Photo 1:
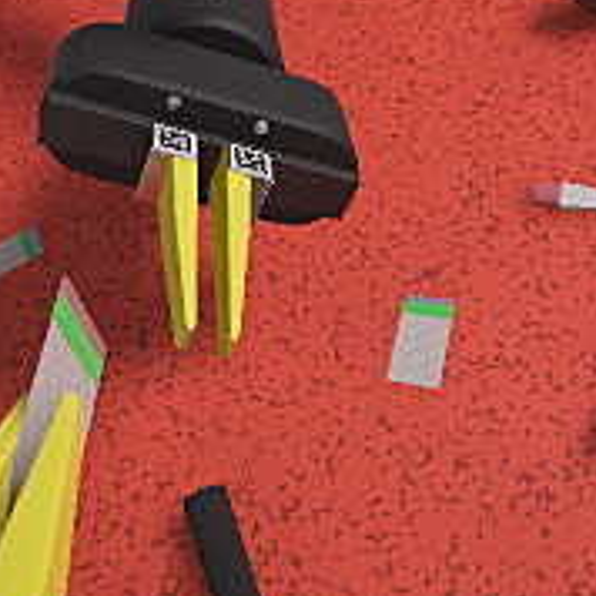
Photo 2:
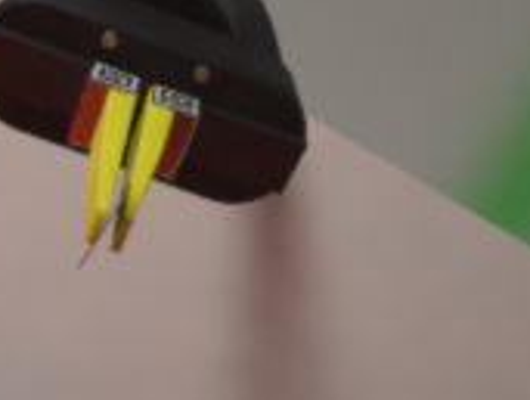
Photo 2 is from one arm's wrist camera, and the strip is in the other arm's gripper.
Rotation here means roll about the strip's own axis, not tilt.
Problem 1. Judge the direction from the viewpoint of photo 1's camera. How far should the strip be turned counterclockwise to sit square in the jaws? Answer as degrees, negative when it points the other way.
-13
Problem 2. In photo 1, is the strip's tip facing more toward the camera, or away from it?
Away
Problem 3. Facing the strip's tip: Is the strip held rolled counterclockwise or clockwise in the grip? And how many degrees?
Clockwise, 13°
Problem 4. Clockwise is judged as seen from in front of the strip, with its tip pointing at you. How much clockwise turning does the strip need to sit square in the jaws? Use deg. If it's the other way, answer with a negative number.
-13
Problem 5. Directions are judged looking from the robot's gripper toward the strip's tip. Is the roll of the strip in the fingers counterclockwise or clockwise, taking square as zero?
Counterclockwise
